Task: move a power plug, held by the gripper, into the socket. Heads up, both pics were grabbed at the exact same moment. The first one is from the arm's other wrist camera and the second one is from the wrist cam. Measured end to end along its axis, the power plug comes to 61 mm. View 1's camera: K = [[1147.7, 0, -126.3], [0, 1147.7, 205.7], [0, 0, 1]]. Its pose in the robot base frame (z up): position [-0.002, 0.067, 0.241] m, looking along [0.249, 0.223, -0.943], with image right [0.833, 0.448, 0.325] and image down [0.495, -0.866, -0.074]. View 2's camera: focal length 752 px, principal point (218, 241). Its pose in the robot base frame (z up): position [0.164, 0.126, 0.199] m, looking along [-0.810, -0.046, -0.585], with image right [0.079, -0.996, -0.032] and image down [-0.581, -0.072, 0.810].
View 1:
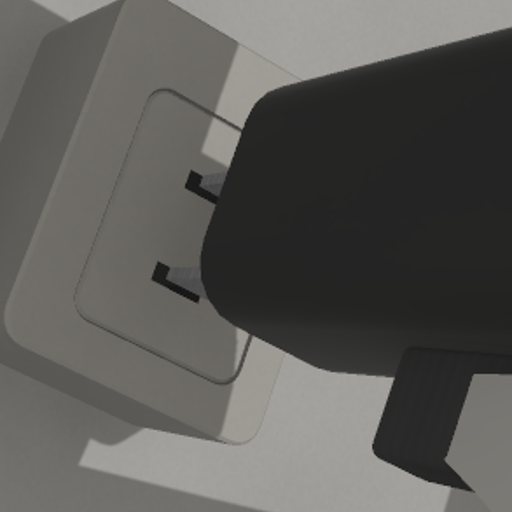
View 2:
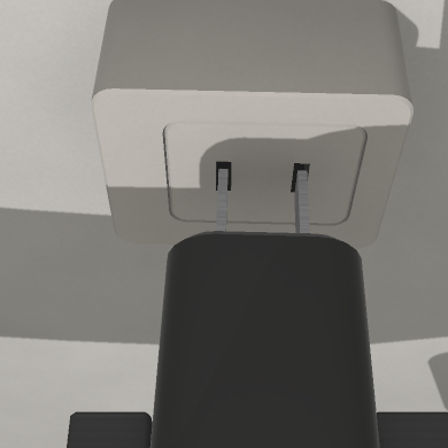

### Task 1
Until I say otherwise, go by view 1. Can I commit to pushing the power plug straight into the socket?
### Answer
Yes. It's lined up and straight, so slide it straight in.
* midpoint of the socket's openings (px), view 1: (194, 236)
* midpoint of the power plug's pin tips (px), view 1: (202, 237)
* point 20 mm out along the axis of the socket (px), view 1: (301, 227)
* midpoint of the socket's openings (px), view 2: (261, 177)
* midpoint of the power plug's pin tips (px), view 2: (261, 180)
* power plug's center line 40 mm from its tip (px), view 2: (262, 409)
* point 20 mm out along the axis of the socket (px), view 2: (262, 278)
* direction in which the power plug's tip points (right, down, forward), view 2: [0.03, -0.81, 0.59]
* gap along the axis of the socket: 1.2 mm
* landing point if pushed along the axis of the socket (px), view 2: (261, 175)
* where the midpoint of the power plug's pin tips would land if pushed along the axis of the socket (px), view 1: (197, 237)
